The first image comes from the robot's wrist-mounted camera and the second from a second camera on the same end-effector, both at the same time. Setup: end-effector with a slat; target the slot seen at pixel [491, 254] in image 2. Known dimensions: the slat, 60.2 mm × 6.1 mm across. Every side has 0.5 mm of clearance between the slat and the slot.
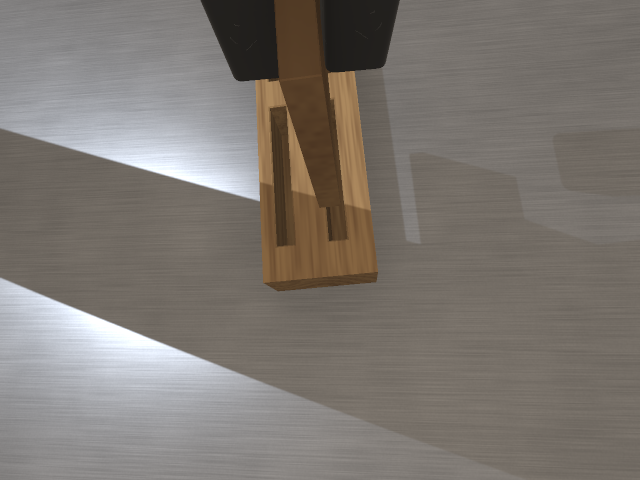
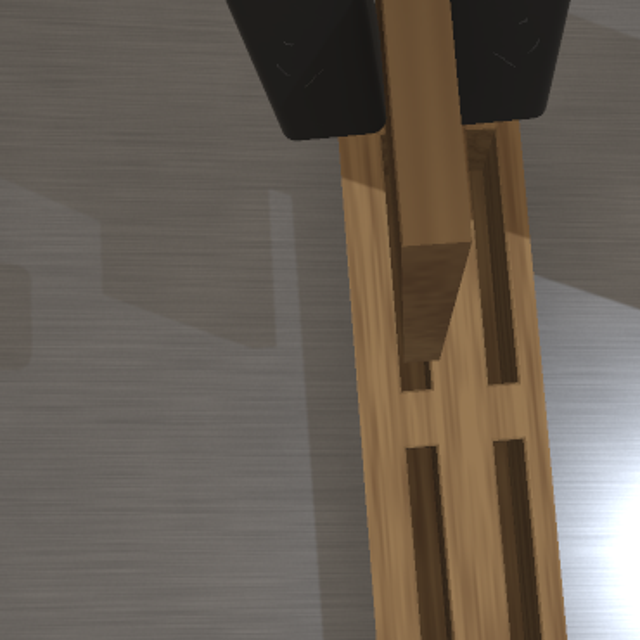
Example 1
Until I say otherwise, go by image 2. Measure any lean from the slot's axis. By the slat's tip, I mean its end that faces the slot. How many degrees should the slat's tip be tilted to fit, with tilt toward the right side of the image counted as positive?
-2°
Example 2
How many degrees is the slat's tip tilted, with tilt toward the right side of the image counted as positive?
2°
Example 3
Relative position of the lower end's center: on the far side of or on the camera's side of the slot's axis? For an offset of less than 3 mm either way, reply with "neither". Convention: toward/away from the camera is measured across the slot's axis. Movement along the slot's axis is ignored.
Camera's side
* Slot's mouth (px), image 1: (281, 172)
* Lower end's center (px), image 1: (321, 113)
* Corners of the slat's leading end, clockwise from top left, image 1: (304, 31), (323, 29), (340, 205), (319, 208)
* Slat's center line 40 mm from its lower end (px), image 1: (303, 8)
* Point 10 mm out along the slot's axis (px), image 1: (276, 161)
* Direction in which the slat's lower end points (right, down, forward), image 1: [0.10, 0.23, 0.97]
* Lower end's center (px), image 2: (407, 194)
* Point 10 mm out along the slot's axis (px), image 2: (498, 240)
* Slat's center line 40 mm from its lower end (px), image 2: (408, 51)
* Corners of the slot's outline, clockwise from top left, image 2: (465, 129), (495, 127), (518, 382), (488, 384)
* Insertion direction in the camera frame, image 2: [-0.06, 0.07, 1.00]
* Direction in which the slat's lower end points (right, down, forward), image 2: [-0.04, 0.09, 0.99]
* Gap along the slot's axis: 37.7 mm
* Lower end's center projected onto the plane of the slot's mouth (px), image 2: (404, 258)
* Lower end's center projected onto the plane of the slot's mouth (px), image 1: (332, 167)
